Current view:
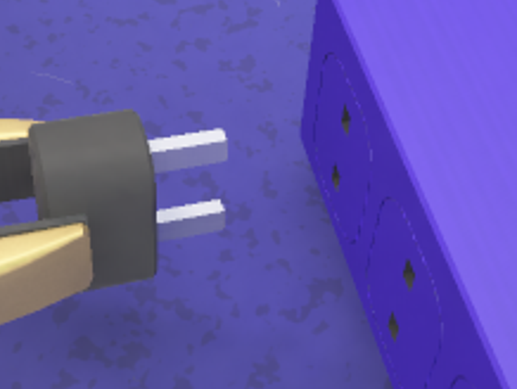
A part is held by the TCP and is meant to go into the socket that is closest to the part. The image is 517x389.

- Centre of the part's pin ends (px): (224, 180)

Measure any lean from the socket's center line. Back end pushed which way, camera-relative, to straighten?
Away from the camera.

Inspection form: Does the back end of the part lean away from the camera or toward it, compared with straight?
The back end leans 3° toward the camera.

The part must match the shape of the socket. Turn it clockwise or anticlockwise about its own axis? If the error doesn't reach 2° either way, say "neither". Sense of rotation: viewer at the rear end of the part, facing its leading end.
Clockwise
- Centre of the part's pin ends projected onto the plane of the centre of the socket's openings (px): (343, 158)
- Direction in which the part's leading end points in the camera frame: [0.94, -0.16, 0.29]
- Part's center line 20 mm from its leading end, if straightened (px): (138, 196)

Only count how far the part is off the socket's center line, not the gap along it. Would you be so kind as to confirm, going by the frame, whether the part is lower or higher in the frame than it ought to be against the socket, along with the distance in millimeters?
Lower, 2 mm

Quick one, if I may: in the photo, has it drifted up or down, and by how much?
Down, 2 mm

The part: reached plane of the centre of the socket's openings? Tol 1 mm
No
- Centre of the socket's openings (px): (340, 149)
